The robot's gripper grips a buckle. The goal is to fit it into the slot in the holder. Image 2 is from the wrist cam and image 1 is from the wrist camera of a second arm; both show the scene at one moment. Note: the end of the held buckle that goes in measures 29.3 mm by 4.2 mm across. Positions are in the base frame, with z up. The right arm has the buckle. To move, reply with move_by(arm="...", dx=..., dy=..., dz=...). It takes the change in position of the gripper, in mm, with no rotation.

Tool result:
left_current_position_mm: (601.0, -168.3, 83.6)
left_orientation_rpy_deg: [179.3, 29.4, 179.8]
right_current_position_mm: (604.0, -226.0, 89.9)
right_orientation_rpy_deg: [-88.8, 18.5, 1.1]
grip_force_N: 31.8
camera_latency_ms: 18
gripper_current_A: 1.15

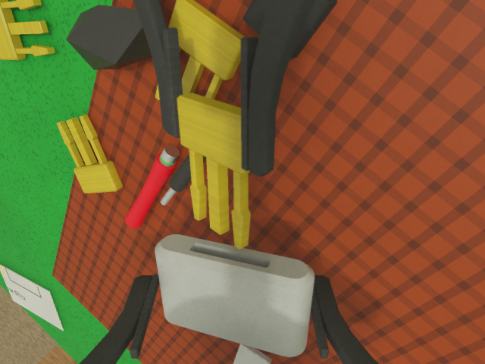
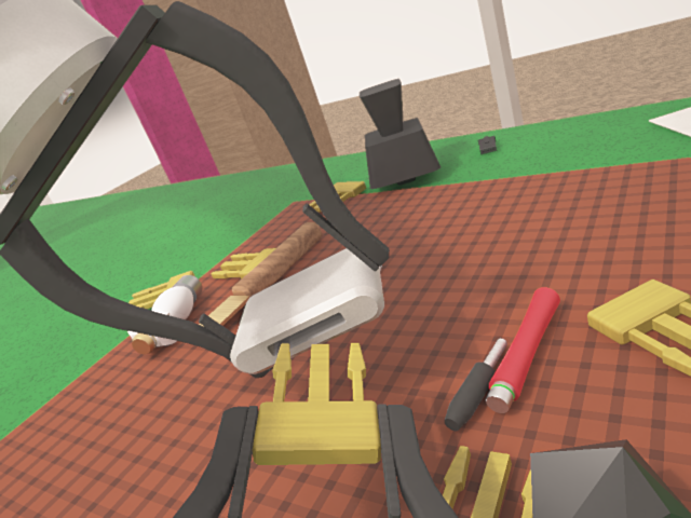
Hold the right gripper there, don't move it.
move_by(arm="right", dx=0.0, dy=0.0, dz=0.0)
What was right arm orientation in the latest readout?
[-88.8, 18.5, 1.1]
